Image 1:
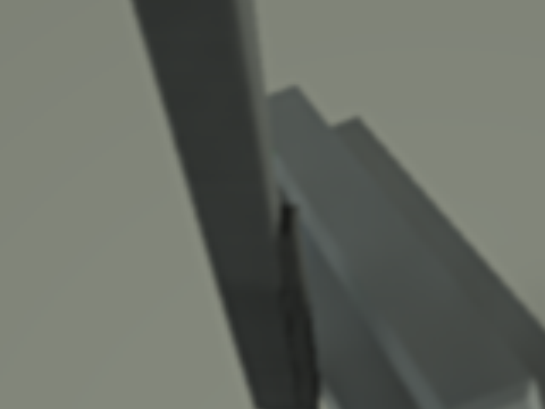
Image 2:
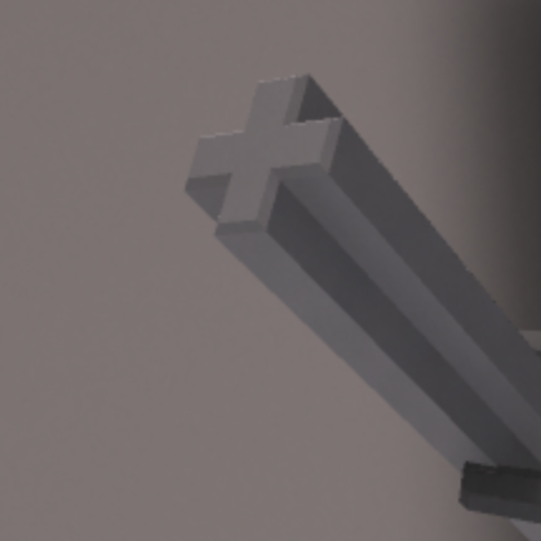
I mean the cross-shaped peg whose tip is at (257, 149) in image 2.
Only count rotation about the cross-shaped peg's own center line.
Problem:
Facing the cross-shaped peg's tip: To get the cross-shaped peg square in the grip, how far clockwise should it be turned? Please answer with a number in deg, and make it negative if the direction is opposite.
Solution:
-15
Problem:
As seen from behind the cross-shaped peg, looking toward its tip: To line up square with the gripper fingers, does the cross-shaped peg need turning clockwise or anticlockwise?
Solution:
clockwise
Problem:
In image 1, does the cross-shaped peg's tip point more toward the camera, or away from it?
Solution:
away
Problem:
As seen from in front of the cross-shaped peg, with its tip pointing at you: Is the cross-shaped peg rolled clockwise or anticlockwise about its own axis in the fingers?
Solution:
clockwise
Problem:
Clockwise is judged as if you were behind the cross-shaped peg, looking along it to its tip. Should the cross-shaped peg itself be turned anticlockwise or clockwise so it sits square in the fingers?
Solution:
clockwise
